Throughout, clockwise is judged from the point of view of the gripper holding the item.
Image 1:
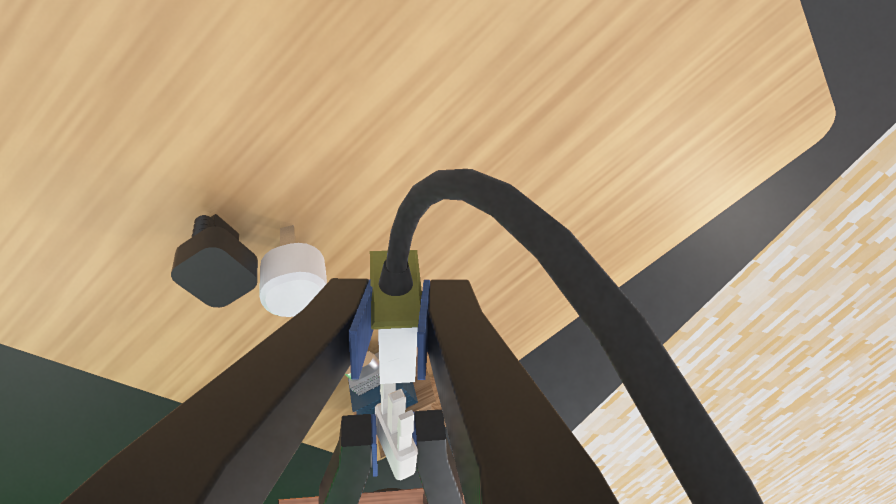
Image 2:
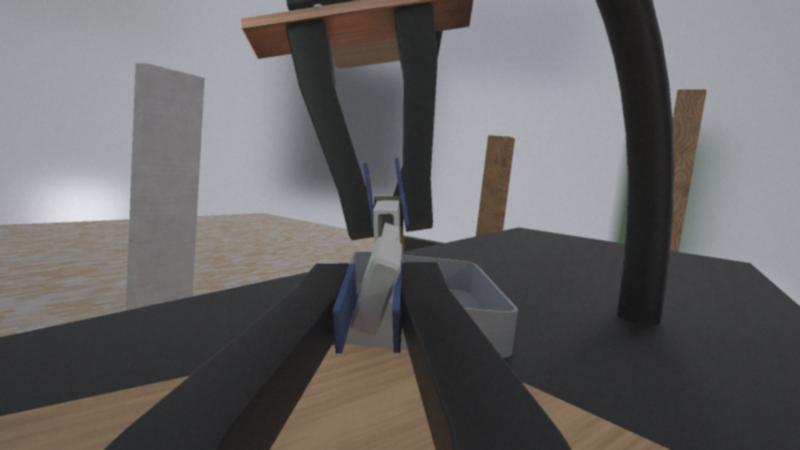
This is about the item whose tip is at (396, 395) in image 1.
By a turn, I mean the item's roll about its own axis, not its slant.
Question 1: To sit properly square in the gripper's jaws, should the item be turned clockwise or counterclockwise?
counterclockwise
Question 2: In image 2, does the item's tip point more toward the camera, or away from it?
away
